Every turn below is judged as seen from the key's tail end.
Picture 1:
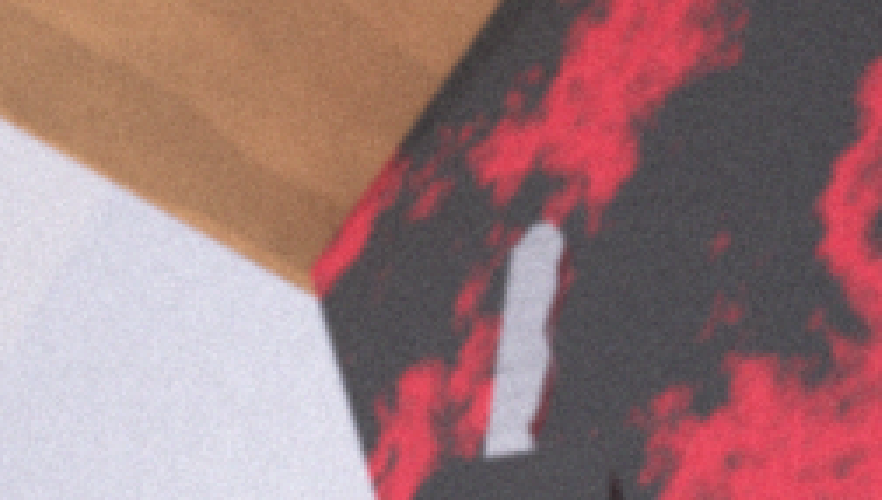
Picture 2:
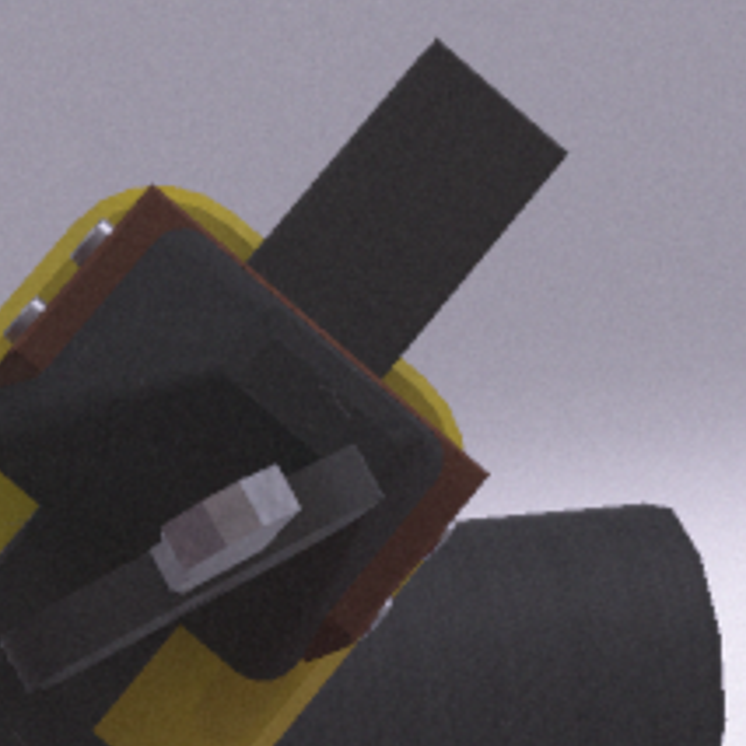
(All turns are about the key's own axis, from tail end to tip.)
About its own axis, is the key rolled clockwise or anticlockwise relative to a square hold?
Anticlockwise

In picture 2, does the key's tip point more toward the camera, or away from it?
Toward
